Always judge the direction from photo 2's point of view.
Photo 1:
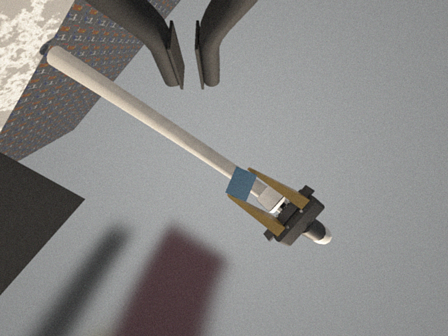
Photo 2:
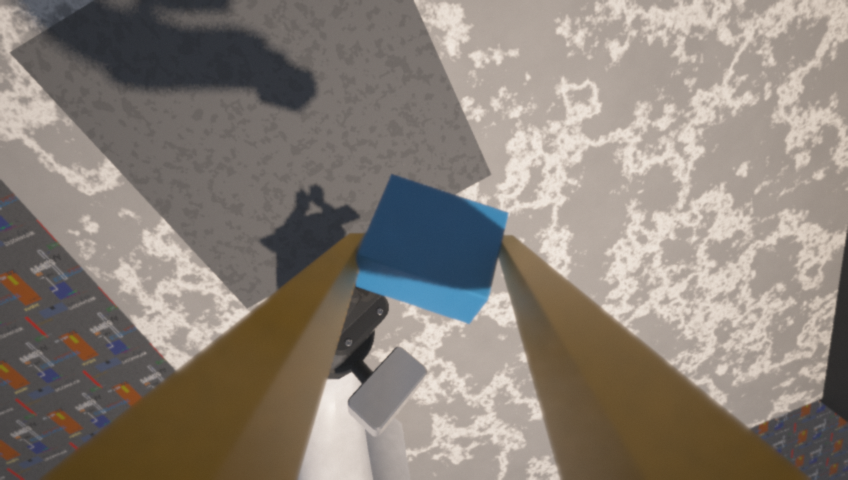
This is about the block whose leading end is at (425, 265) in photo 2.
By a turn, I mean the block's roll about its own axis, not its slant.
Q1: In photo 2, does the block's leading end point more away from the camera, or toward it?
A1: Away
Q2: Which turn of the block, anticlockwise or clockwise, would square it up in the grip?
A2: Anticlockwise
